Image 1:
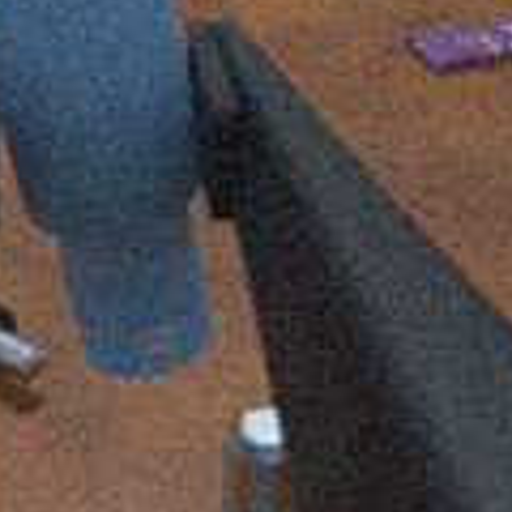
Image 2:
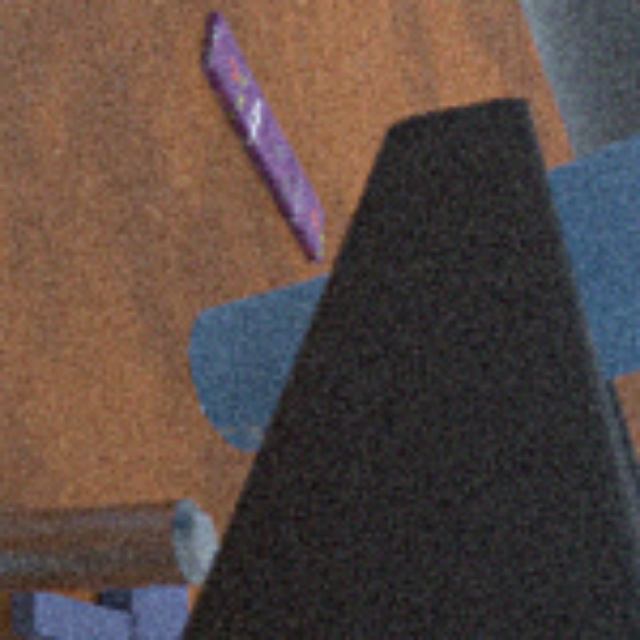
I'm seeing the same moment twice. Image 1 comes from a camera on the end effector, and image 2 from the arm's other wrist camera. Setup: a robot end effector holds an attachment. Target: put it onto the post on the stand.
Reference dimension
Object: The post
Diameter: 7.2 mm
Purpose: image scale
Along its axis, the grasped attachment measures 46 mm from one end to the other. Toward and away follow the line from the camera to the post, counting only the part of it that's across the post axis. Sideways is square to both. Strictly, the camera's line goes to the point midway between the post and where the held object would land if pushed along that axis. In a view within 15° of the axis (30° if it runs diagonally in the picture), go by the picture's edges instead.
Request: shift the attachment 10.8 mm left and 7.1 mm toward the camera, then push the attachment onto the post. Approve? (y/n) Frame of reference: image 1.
No. That move goes the wrong way. Swing the attachment's tail end 10.0° right, pivoting on its leading end. Shift the attachment 10.8 mm right and 7.1 mm toward the camera. Then guide it straight on.
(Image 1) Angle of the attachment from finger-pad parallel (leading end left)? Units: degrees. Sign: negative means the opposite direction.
-10.1
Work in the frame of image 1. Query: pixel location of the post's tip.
(265, 426)
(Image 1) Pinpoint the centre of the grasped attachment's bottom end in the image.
(147, 339)
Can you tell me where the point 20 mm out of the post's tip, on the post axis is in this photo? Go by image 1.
(275, 234)
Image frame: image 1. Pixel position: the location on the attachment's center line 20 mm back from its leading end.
(105, 152)
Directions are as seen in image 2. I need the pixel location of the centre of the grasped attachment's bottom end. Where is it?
(227, 380)
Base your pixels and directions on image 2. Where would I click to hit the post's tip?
(205, 540)
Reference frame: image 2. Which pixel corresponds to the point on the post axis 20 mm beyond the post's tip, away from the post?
(451, 513)
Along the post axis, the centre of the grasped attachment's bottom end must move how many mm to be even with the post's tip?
4.4 mm
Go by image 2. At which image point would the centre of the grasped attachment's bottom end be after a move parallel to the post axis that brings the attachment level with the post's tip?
(176, 386)
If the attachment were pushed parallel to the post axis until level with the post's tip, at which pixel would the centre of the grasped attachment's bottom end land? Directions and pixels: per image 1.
(147, 377)
